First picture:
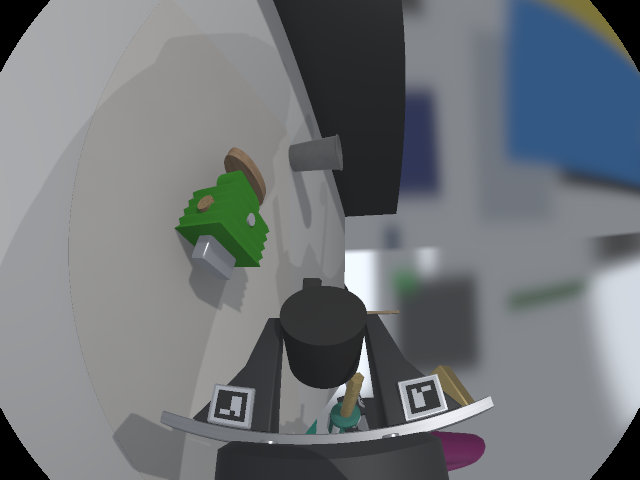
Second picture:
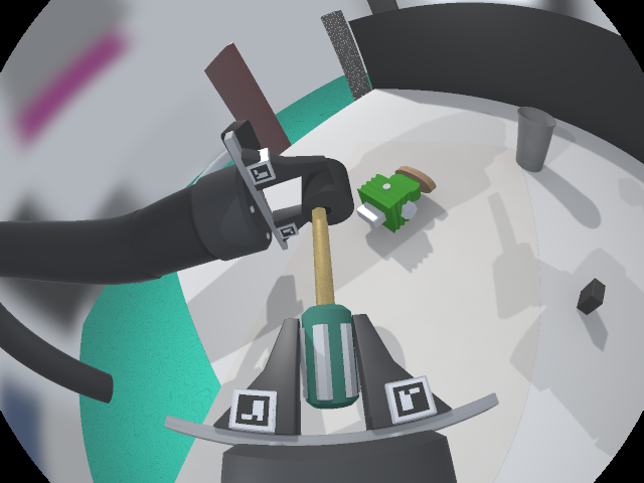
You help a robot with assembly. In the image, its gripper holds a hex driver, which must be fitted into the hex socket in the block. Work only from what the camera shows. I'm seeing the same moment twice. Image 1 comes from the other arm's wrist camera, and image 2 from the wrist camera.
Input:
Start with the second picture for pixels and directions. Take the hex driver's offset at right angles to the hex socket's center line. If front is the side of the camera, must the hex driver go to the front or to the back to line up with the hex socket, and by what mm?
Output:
To the back, 21 mm.

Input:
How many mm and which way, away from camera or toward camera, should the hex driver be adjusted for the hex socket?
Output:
21 mm away from the camera.

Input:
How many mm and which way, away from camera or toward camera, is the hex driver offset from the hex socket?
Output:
21 mm toward the camera.

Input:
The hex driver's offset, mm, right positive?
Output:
-4 mm

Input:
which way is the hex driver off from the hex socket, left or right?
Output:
left

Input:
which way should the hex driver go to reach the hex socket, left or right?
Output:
right

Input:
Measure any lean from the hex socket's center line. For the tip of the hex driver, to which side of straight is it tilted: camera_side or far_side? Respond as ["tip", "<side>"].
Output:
["tip", "camera_side"]

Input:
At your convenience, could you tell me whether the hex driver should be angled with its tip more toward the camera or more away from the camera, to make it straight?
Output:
Away

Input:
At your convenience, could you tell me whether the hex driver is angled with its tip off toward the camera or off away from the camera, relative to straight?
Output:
Toward
